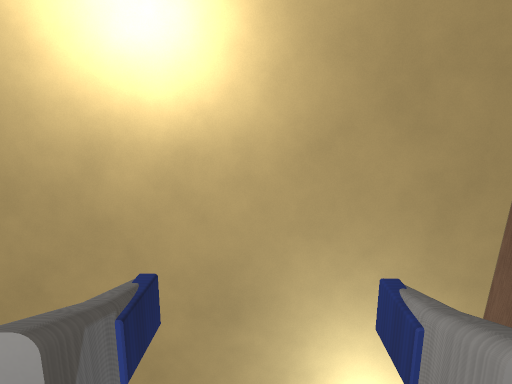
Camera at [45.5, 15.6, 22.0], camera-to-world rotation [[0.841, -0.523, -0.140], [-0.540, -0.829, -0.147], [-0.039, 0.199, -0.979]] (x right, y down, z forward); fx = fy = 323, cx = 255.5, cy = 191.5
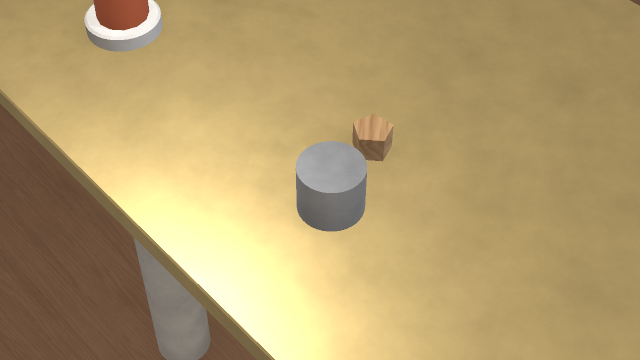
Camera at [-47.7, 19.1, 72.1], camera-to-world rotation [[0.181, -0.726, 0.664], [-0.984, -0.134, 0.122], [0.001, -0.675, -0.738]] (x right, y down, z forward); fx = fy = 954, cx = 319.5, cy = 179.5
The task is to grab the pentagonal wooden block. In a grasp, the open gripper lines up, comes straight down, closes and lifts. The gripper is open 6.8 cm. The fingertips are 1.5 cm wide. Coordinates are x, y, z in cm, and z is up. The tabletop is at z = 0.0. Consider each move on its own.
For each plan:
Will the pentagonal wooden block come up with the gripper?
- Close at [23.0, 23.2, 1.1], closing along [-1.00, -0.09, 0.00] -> No.
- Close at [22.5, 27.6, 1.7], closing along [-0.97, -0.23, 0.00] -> Yes.
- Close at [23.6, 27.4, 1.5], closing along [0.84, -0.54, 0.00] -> Yes.
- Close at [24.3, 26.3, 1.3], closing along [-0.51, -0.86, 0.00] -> Yes.
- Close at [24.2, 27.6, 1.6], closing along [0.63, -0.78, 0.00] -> Yes.
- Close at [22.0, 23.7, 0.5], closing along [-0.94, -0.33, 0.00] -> No.
